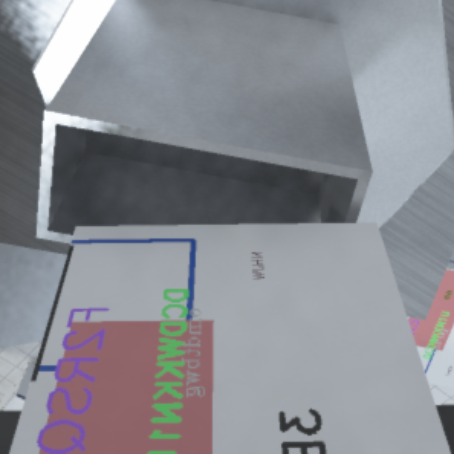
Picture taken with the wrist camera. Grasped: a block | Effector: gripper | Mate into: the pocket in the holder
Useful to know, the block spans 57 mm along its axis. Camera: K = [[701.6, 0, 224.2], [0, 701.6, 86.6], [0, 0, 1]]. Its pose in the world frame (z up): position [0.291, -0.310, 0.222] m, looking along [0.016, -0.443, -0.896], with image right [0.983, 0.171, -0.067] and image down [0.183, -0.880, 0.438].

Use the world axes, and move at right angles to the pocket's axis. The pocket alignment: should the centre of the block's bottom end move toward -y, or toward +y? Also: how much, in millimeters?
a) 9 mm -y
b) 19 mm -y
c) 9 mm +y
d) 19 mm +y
c

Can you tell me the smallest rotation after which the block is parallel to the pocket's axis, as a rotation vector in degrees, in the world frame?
[0, -4, 0]

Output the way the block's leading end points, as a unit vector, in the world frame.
[-0.07, 0.00, -1.00]

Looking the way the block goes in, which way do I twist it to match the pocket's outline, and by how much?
Clockwise, 11°

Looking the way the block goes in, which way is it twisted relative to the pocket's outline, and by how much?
Counterclockwise, 11°

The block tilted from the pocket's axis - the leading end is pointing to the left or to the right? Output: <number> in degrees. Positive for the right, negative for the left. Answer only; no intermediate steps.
-4

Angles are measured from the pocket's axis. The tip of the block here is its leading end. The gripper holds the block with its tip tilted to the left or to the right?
The tip is tilted to the left.

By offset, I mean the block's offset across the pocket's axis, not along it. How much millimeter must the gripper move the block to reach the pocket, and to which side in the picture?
6 mm to the left

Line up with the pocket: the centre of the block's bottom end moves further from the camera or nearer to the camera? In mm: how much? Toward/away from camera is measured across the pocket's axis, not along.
Nearer, 9 mm

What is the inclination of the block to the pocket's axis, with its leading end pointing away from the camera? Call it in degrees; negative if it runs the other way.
0
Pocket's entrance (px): [196, 206]
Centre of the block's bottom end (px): [226, 273]
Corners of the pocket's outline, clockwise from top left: [55, 123], [358, 179], [326, 281], [47, 230]
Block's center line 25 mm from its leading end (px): [228, 419]
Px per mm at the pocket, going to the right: 6.8
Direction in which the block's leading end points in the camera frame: [-0.01, -0.45, 0.89]
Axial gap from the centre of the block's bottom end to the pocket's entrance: 3 mm
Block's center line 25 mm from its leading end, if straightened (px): [213, 417]
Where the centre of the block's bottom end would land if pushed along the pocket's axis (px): [228, 258]
